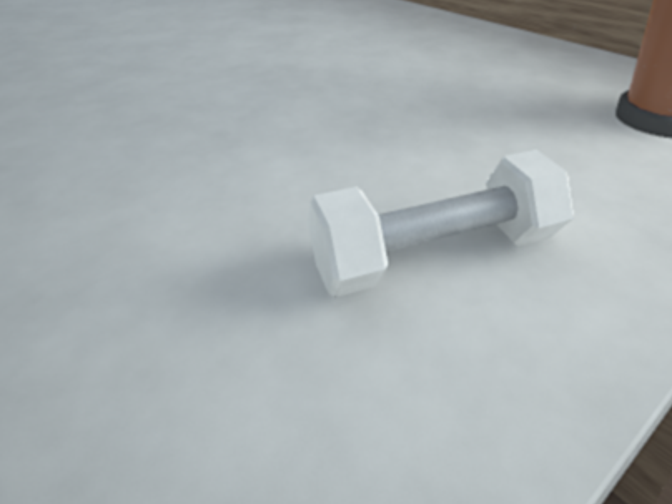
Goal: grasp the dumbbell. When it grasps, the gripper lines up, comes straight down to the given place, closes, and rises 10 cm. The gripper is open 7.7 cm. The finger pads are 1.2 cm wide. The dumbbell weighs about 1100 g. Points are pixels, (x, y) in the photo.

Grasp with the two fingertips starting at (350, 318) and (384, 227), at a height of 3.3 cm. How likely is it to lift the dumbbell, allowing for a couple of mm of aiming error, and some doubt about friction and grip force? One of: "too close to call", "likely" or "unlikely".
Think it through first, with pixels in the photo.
Way in: a finger hits the dumbbell at (383, 217).
Answer: unlikely
